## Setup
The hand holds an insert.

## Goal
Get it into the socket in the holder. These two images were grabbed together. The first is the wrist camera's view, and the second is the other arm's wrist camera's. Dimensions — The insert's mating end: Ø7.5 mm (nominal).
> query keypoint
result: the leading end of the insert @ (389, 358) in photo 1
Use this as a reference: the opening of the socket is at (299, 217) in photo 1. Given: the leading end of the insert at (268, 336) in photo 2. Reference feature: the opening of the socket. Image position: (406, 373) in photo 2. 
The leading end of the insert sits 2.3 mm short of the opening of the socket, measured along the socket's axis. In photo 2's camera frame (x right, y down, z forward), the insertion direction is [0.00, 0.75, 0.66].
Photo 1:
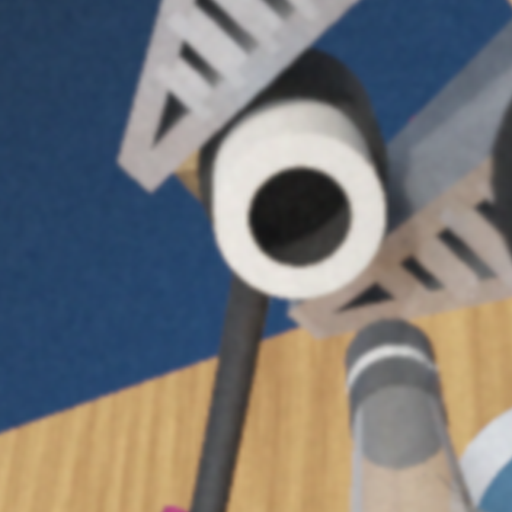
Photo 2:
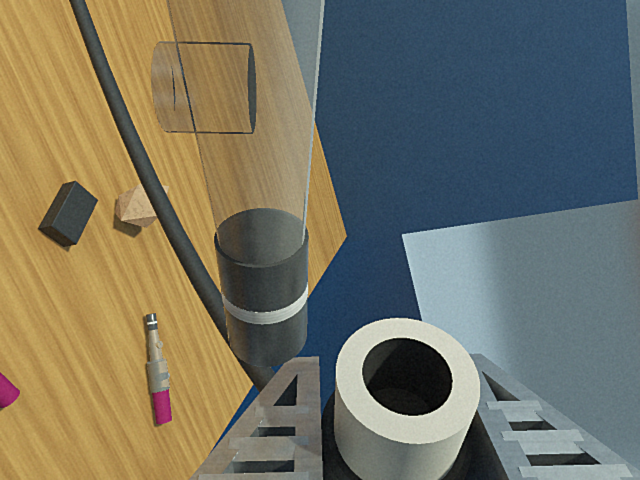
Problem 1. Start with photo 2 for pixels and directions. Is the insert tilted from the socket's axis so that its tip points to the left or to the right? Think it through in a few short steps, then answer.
Tip at (268, 336)
20 mm back along its center line: (256, 150)
If it were straight, that would be at (246, 154)
The difference has a component of 8.2 px to the right
At about 14.46 px/mm, that's 8.2 / 14.46 = 0.6 mm
Its back end leans asin(0.6 / 20) = 2° that way, so its tip points to the left
Final answer: Left
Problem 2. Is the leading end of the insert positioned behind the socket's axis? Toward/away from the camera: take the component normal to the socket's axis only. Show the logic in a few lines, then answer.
Photo 2: tip at (268, 336), socket at (406, 373)
Photo 1: tip at (389, 358), socket at (299, 217)
Let g be the gap along the axis, d the offset away from photo 2's camera, and s the offset to the right in photo 2
s ≈ -13.3 mm
In photo 2 it looks 0.1 mm out along the axis: 0.56 g + 0.8 d + 0.21 s = 0.1
In photo 1 it looks 5.6 mm across the axis (right is positive): -0.84 d - 0.54 s = 5.6
Solving: g = 2.5 mm, d = 1.9 mm
Final answer: Yes
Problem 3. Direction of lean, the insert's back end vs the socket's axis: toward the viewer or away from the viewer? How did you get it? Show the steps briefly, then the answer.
If it were straight, the insert would be seen about 38° from end-on
It's seen about 39° from end-on
Its back end leans 39 - 38 = 1° away from the viewer, so its tip points toward the viewer
Final answer: Away
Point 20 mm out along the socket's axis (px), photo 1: (314, 314)
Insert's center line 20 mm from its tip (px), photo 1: (405, 473)
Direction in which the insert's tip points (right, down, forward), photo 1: [0.02, -0.51, 0.86]
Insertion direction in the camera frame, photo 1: [-0.03, -0.51, 0.86]
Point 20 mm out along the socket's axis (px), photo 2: (442, 205)
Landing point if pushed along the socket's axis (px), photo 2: (269, 350)
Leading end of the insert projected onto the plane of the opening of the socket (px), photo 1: (387, 347)
